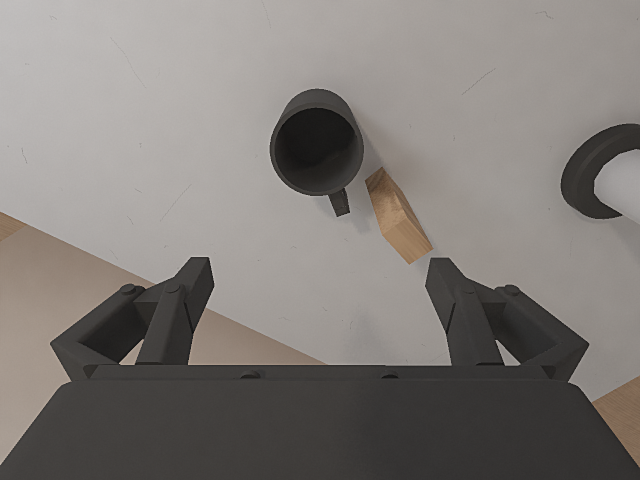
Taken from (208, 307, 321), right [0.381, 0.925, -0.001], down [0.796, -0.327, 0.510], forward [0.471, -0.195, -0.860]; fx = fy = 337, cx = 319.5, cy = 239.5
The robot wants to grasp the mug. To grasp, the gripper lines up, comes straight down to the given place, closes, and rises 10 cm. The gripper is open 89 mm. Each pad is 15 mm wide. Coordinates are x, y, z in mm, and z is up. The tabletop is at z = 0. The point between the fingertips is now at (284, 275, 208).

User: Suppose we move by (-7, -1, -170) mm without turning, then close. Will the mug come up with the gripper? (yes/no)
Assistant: yes

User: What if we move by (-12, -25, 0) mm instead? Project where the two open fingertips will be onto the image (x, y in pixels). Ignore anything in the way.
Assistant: (144, 269) and (361, 270)

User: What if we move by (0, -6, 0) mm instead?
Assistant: (199, 276) and (413, 276)

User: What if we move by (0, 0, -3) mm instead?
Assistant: (214, 267) and (425, 268)

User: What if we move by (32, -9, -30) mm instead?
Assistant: (243, 288) and (408, 288)

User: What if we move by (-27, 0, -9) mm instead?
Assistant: (182, 208) and (406, 209)

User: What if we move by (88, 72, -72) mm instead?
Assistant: (401, 273) and (533, 274)

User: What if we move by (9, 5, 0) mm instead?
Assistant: (234, 284) and (444, 284)

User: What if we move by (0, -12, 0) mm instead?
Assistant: (188, 280) and (400, 280)
